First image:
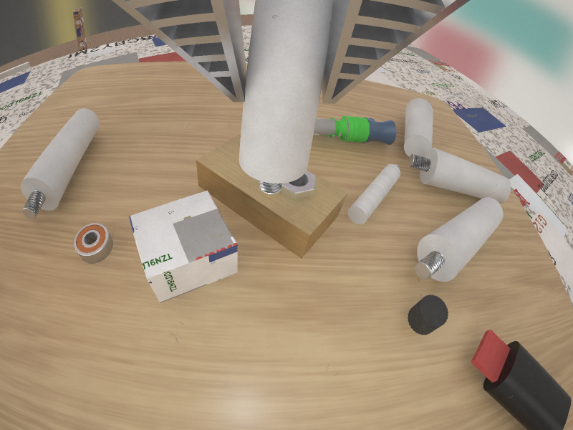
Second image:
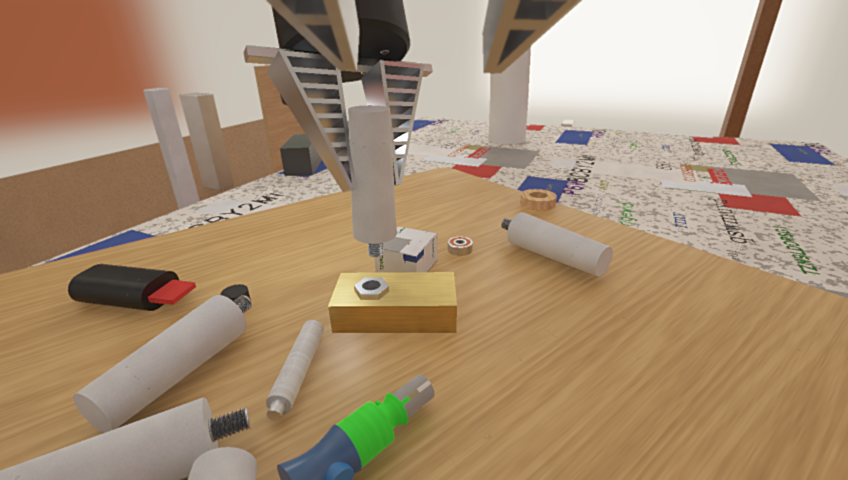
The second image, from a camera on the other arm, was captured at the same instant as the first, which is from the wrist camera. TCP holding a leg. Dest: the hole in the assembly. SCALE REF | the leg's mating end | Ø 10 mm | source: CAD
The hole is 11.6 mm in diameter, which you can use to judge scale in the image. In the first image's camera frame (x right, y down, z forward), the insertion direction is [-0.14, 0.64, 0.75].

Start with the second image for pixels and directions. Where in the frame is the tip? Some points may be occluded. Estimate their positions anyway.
(375, 254)
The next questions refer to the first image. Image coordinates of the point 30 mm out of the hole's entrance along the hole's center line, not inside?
(308, 128)
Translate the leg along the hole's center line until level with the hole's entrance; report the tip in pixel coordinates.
(268, 201)
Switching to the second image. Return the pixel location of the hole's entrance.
(371, 285)
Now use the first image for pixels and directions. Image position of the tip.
(270, 187)
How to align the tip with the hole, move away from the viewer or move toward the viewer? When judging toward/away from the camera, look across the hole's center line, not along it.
Away
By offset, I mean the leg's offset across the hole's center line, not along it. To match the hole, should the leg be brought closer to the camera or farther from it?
Farther
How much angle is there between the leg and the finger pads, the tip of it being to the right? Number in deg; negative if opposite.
-6.1
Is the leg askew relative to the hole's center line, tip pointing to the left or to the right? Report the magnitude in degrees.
Right, 1.1°
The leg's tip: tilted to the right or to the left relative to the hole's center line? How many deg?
Right, 1.1°
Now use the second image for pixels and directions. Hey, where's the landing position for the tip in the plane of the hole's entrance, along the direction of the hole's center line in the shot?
(376, 266)
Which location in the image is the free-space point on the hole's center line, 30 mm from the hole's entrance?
(367, 240)
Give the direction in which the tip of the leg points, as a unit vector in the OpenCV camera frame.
[-0.01, 0.89, 0.45]
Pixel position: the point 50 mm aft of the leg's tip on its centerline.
(372, 179)
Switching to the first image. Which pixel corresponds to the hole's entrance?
(297, 178)
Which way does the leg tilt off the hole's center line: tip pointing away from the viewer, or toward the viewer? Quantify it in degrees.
Toward, 1.4°
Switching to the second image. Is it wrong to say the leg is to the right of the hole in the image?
No
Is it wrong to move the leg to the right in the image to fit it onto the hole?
Yes
